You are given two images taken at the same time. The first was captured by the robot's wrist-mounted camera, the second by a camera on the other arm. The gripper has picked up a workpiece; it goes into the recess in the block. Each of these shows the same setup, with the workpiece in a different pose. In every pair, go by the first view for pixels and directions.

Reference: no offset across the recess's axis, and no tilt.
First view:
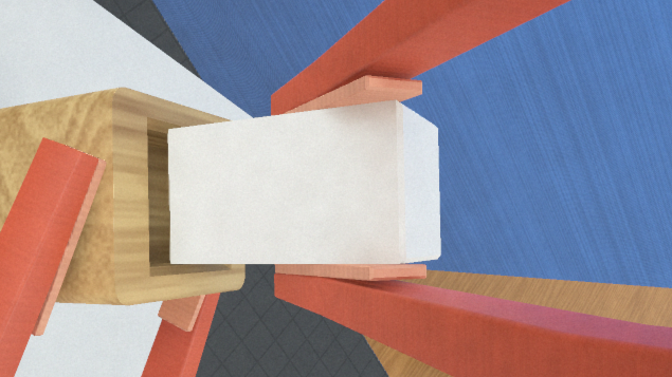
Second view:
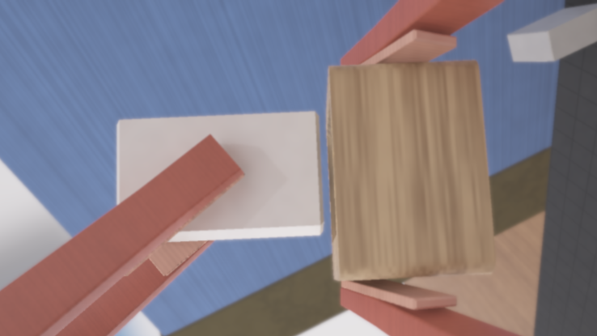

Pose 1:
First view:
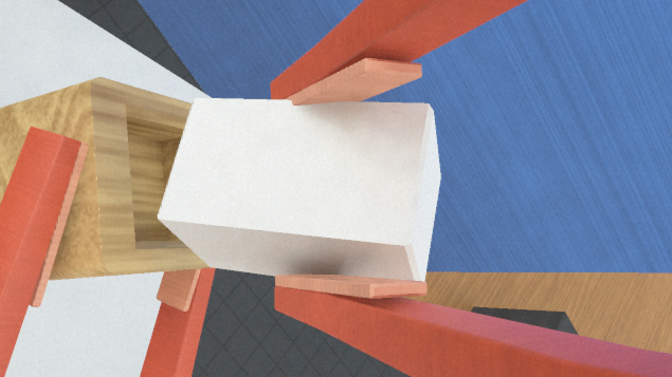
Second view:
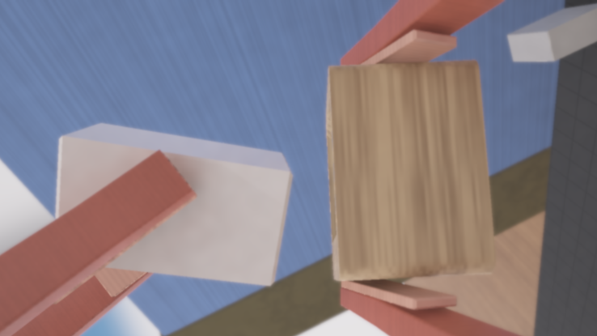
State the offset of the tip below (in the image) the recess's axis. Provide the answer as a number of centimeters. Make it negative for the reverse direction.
+0.21

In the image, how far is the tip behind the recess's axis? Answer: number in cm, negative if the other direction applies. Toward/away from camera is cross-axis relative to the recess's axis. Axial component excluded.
-1.04
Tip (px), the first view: (199, 186)
